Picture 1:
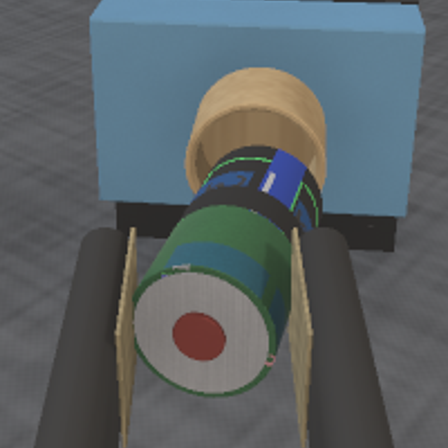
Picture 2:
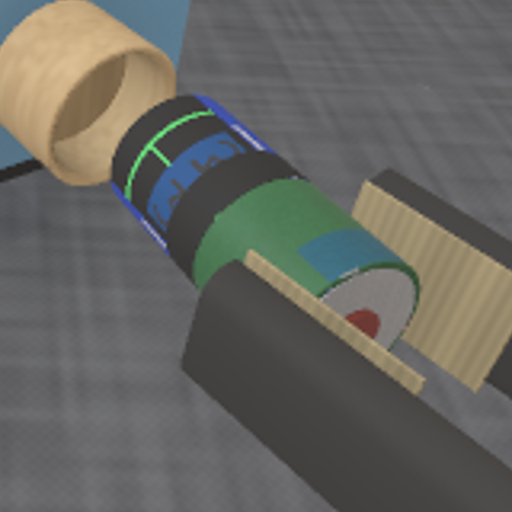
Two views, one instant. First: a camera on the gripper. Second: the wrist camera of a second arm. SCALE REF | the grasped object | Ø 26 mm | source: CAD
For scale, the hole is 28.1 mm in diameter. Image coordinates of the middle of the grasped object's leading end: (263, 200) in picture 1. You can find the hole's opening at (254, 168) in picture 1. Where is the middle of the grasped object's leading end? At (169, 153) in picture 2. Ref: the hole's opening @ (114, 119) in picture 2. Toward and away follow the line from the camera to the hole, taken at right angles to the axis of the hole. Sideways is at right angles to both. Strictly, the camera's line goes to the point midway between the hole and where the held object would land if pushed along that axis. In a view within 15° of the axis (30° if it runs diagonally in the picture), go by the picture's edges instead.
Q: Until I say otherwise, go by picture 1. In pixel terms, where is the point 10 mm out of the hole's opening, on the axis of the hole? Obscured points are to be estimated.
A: (252, 189)
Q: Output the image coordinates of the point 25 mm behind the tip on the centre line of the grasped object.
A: (235, 258)
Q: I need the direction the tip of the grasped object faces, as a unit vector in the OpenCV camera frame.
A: [0.26, -0.36, 0.90]
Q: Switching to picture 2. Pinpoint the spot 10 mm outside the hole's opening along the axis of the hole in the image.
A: (146, 145)
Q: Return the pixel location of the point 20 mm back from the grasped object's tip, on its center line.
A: (231, 214)
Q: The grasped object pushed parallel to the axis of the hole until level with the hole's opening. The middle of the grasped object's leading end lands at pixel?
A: (124, 116)
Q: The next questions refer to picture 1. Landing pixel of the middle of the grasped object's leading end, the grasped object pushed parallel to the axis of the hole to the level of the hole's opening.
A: (266, 169)
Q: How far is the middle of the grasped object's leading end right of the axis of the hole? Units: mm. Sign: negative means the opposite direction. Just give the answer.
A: 2.7
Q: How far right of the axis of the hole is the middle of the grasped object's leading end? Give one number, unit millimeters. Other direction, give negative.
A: 2.7
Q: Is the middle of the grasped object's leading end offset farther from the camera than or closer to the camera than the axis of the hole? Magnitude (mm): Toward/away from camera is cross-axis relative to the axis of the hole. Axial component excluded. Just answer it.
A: 0.0 mm
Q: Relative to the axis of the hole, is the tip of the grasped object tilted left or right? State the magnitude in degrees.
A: 9 deg right
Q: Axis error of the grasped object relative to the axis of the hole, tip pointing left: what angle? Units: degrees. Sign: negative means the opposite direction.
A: -9
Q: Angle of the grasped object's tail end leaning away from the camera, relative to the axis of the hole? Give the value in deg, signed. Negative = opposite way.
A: -2
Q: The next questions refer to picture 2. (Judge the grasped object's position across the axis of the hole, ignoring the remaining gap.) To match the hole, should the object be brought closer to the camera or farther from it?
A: Closer
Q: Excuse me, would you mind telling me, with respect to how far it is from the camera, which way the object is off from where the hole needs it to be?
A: Too far from the camera
